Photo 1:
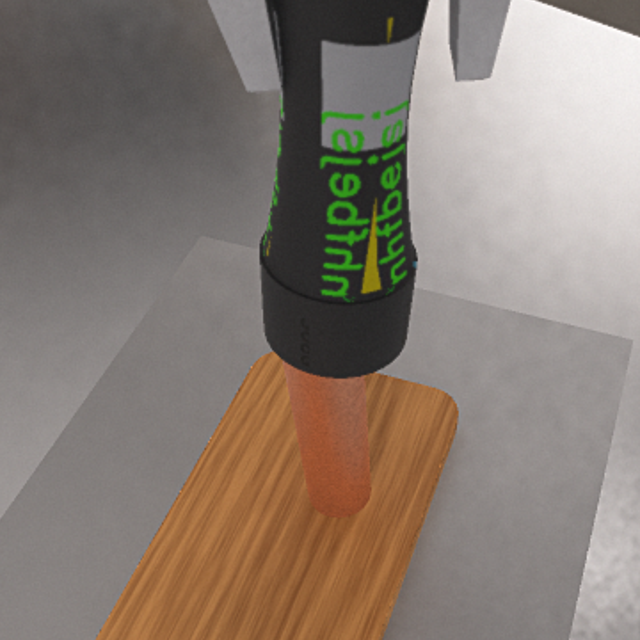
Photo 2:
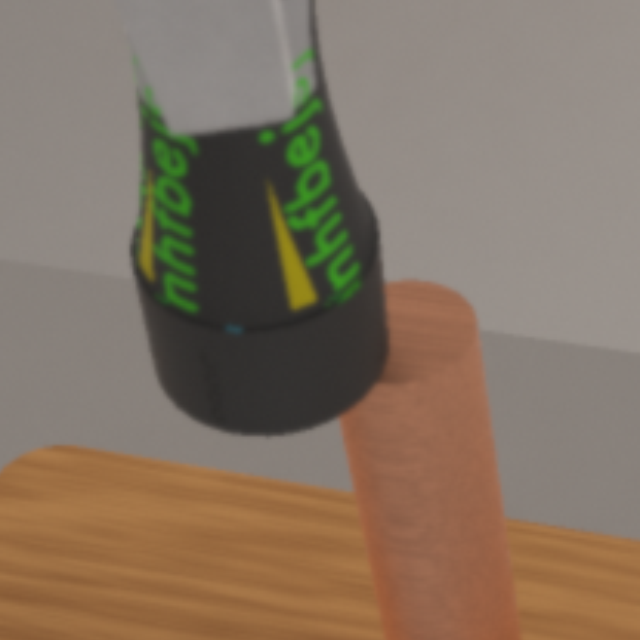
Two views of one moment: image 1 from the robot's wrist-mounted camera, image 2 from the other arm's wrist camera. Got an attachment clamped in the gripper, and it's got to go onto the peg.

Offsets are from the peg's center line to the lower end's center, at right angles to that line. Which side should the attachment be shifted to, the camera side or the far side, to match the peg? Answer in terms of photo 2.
The far side, 2 mm.
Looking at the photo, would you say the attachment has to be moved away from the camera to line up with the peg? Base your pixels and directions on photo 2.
Yes
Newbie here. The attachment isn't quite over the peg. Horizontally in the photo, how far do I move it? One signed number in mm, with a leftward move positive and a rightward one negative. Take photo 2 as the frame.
-11 mm
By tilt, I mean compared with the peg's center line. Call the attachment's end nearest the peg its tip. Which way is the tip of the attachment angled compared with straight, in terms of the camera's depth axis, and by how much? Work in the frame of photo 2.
Away from the camera, 6°
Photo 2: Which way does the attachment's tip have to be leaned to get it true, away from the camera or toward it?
Toward
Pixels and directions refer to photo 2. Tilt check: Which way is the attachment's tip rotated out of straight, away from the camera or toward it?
The tip is rotated 6° away from the camera.
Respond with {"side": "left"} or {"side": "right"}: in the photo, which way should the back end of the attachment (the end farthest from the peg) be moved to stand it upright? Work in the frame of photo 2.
{"side": "left"}
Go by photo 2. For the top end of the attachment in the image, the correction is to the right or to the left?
left
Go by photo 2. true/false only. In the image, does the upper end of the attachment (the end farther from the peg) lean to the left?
false
